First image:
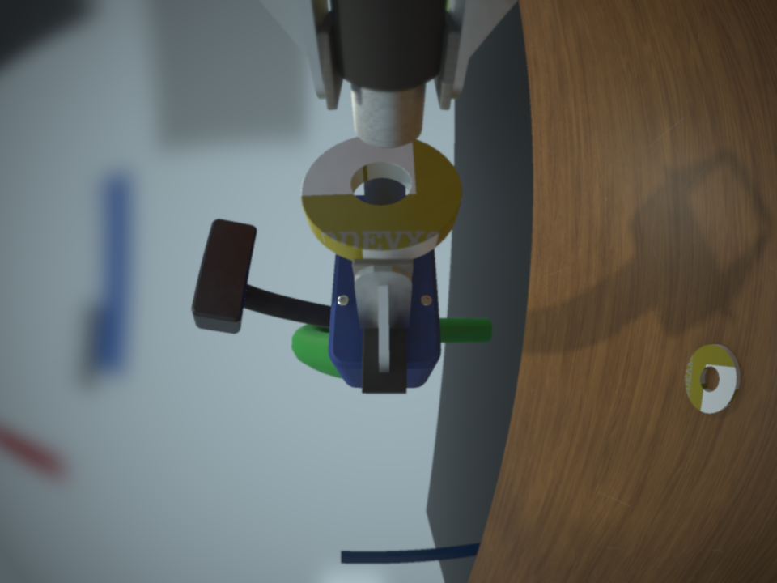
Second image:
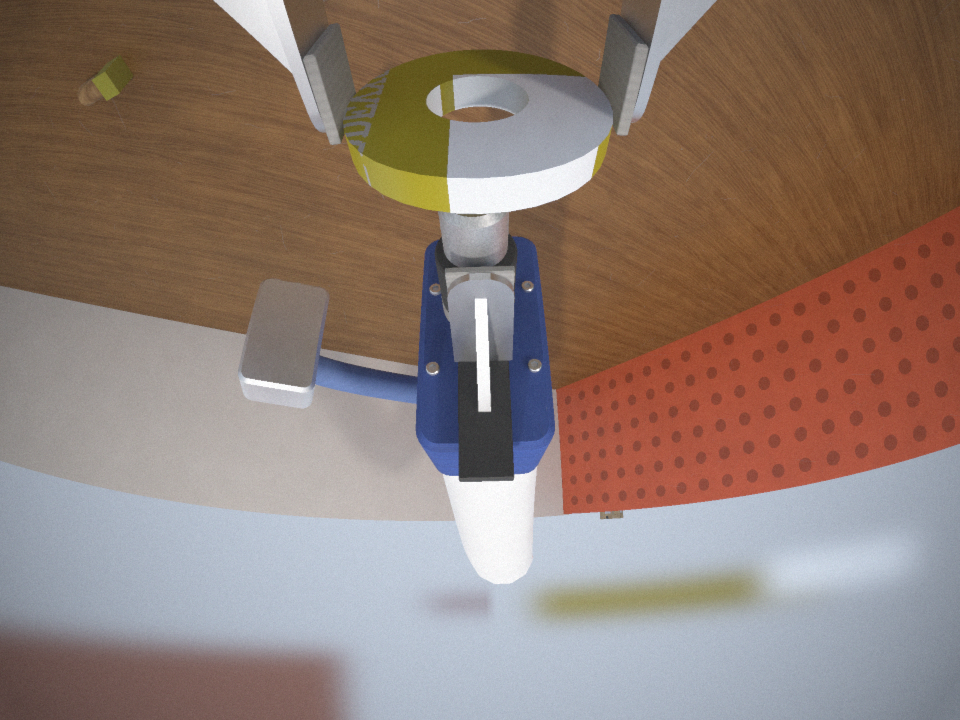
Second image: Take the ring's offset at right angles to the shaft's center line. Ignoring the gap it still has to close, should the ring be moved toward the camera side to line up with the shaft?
No

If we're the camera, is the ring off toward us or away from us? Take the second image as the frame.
toward us

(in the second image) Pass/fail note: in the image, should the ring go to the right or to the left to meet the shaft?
To the left

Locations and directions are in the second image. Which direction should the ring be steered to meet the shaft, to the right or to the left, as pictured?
It should be steered to the left.
